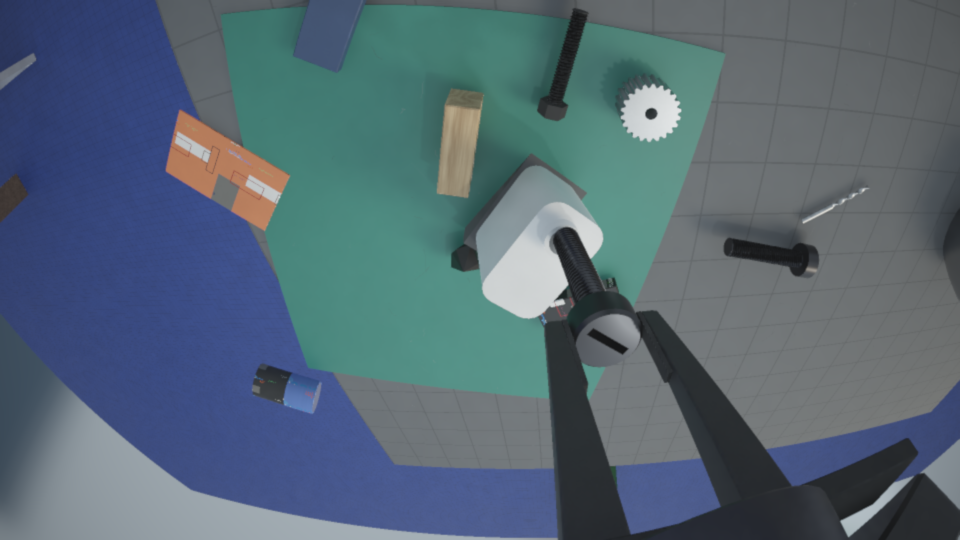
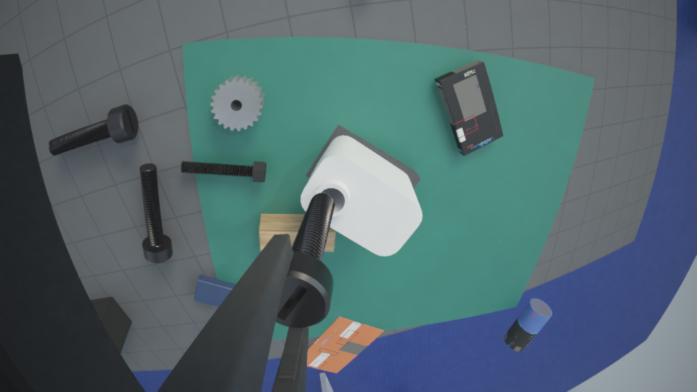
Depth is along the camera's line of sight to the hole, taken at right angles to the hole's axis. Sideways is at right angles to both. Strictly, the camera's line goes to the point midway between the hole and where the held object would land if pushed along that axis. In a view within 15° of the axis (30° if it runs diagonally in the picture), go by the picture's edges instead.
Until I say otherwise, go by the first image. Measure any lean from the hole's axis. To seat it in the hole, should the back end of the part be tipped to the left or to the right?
right
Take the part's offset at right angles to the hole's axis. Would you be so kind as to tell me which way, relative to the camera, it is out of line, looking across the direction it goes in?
Toward the camera
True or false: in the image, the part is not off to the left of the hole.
True
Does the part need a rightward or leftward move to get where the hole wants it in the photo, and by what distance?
Leftward, 2 mm
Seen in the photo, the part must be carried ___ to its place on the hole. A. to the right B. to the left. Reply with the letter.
B
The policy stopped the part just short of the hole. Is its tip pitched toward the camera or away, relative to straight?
Its tip is pitched away from the camera.
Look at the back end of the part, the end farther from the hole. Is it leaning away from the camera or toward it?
Toward it
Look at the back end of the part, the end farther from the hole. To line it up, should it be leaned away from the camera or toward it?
Away
